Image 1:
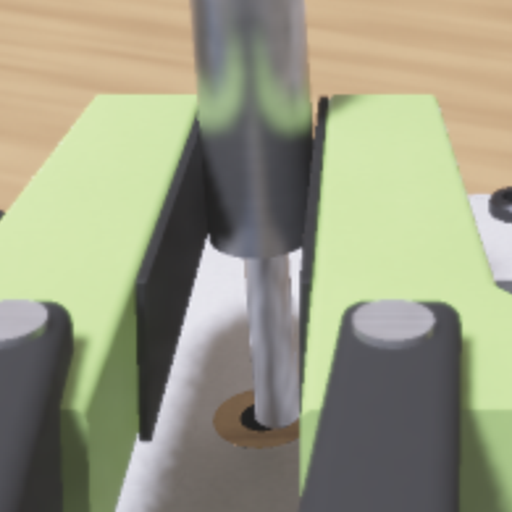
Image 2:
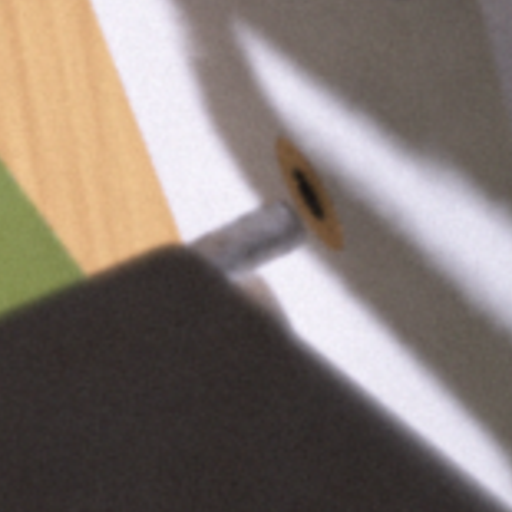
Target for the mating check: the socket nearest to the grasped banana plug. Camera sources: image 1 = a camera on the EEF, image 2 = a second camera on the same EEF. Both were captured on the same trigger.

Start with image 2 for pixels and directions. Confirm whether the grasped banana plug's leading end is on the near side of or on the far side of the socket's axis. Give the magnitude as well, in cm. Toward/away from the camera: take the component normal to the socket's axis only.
0.47 cm to the near side
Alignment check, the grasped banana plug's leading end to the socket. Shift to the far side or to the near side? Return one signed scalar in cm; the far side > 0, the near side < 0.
0.47
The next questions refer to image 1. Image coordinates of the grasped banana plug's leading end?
(278, 419)
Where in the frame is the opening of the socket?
(264, 417)
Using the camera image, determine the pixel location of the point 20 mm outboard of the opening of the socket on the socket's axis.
(256, 214)
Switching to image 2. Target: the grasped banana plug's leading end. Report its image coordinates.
(295, 219)
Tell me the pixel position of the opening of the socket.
(308, 194)
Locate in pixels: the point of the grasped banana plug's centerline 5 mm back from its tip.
(227, 253)
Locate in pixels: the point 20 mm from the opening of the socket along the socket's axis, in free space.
(48, 313)
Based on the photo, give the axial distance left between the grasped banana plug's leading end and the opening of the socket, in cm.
0.27
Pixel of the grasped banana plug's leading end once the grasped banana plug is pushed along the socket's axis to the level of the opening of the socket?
(333, 202)
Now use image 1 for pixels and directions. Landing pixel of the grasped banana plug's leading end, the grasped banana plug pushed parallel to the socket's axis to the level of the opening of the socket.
(279, 447)
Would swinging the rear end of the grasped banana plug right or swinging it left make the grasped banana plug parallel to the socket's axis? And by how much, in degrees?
2° right
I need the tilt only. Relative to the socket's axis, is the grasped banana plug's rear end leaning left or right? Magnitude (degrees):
2° left
